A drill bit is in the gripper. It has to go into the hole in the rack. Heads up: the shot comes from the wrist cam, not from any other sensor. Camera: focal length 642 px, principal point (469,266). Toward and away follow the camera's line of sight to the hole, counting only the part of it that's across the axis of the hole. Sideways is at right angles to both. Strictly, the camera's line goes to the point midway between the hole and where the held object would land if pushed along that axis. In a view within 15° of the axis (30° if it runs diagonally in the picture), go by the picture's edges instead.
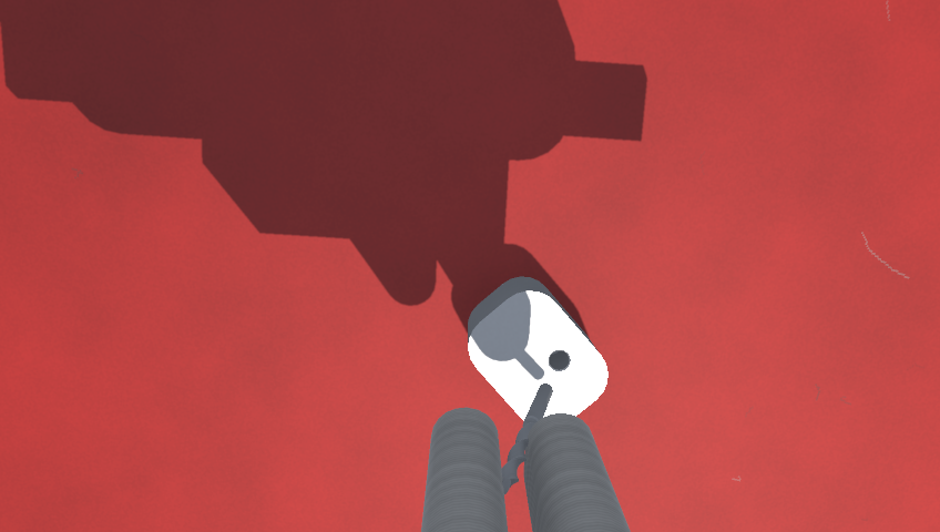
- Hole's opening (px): (559,360)
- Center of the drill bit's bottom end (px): (546,389)
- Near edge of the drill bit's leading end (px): (543,383)
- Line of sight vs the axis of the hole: 20°
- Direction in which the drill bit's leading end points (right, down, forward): [0.24, -0.11, 0.96]
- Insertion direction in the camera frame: [-0.01, -0.17, 0.99]
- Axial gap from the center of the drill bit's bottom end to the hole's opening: 4.4 mm
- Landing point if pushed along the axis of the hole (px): (543,383)
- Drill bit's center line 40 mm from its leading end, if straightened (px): (579,482)
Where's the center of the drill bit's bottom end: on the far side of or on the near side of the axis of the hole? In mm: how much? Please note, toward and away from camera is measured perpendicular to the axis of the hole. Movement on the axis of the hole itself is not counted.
Far side, 3.5 mm
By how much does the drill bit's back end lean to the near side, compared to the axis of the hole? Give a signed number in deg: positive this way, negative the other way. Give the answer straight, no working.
+9
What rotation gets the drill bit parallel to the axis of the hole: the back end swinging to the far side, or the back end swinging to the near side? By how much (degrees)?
Far side, 9°
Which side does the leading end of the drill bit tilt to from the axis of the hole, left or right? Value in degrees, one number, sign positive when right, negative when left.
+12
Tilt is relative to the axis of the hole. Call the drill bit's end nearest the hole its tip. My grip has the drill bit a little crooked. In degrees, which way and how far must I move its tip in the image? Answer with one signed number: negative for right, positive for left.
12°
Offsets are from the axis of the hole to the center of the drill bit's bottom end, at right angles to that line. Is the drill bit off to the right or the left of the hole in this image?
The left
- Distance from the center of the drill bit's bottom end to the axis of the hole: 6.2 mm
